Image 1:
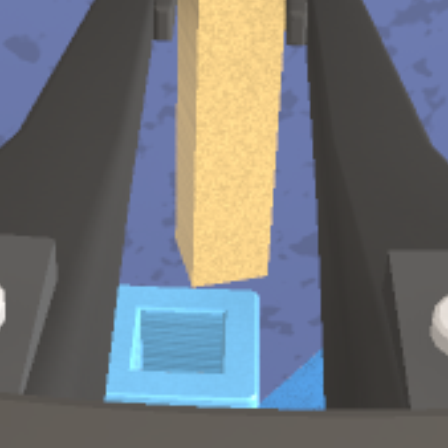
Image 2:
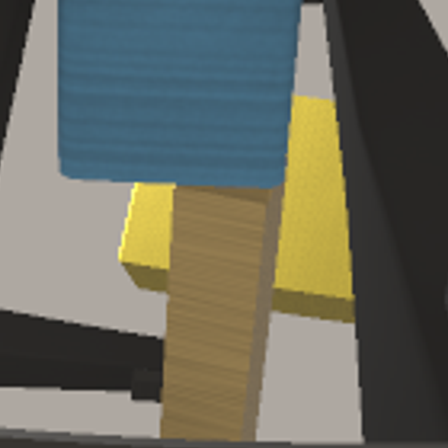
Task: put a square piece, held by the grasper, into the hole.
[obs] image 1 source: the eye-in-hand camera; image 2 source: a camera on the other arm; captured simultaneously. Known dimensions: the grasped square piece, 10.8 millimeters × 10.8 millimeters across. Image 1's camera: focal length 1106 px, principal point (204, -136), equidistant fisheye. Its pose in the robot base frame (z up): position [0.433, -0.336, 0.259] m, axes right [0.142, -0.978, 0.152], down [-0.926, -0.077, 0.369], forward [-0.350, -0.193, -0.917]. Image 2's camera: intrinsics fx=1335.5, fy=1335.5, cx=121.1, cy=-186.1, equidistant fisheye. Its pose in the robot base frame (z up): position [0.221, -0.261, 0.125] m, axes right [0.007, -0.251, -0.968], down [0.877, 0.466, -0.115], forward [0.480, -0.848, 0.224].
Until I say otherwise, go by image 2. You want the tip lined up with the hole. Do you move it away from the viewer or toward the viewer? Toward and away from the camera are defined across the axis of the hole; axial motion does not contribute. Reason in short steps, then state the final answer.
Image 2: tip at (232, 169), hole at (174, 122)
Image 1: tip at (220, 258), hole at (179, 339)
Let g be the gap along the axis, d the offset away from image 2's camera, and s the offset to the right in image 2
s ≈ 6.8 mm
In image 2 it looks 5.1 mm out along the axis: 0.82 g - 0.57 d + 0.02 s = 5.1
In image 1 it looks 5.9 mm across the axis (right is positive): 1.0 d + 0.03 s = 5.9
Solving: g = 10.0 mm, d = 5.7 mm
Answer: toward
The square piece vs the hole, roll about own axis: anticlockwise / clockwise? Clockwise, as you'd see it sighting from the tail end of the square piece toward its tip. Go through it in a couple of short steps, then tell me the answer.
Across its tip, its midline runs from (187, 160) to (277, 178)
Matched to the hole, that would run from (185, 167) to (279, 171)
So it's rolled about 16° anticlockwise
Answer: anticlockwise
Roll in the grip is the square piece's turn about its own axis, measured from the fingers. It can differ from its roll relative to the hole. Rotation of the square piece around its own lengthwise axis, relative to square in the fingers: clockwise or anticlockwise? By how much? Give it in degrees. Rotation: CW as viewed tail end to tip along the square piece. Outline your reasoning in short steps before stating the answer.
Across its tip, its midline runs from (187, 160) to (277, 178)
Square in the fingers, that would run from (185, 167) to (279, 171)
So it's rolled about 16° anticlockwise
Answer: 16° anticlockwise
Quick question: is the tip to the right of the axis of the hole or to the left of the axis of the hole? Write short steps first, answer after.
Tip at (232, 169), hole at (174, 122)
Gap along the axis ≈ 10.0 mm
Pushed straight in, it lands at (237, 97)
Its miss has a component of 62.0 px to the right
Scale that way ≈ 9.17 px/mm
Offset = 62.0 / 9.17 = 6.8 mm
Answer: right
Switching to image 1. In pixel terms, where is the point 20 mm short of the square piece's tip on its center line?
(224, 148)
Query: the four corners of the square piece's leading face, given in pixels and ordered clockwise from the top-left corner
(175, 240), (246, 230), (267, 277), (192, 289)
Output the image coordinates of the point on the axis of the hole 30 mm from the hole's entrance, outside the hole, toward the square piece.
(178, 178)
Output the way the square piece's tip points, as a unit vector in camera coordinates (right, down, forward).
[-0.02, 0.93, 0.37]
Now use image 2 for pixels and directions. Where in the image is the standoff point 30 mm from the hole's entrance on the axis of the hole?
(163, 325)
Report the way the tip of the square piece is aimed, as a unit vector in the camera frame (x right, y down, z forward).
[0.02, -0.93, -0.37]
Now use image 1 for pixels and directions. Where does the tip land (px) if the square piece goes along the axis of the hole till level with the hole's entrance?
(219, 307)
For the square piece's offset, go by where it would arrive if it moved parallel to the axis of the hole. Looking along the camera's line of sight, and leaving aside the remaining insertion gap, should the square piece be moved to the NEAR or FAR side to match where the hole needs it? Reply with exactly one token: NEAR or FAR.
NEAR
